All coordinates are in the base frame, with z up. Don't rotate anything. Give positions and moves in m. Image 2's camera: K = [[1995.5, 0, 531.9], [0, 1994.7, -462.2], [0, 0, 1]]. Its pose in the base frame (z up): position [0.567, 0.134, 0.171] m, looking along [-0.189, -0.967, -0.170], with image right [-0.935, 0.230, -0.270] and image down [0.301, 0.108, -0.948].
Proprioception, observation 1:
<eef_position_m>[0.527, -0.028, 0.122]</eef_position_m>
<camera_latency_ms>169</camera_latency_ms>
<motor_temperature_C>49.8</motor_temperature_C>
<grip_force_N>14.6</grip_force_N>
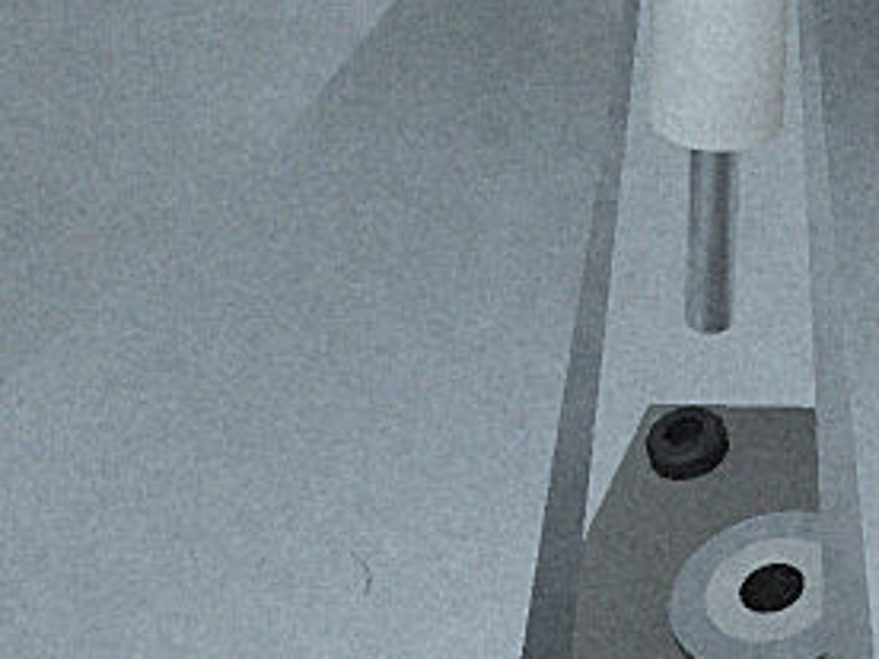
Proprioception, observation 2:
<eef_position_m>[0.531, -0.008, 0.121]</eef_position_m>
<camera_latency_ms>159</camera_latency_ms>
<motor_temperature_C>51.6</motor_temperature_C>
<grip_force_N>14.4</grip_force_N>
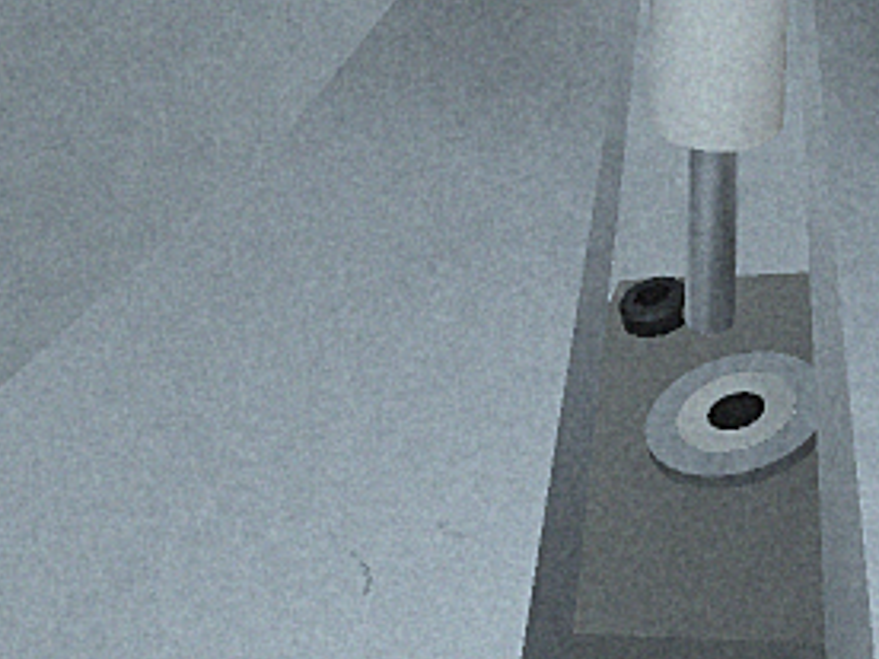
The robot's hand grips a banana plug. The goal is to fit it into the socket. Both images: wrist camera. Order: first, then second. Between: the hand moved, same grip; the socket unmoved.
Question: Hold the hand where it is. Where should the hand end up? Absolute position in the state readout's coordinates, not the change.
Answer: [0.531, -0.008, 0.121]
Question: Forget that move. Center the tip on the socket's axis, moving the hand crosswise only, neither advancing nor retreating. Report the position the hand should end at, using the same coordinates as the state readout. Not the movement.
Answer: [0.531, -0.007, 0.121]
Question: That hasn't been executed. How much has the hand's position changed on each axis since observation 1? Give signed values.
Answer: [0.004, 0.020, -0.001]
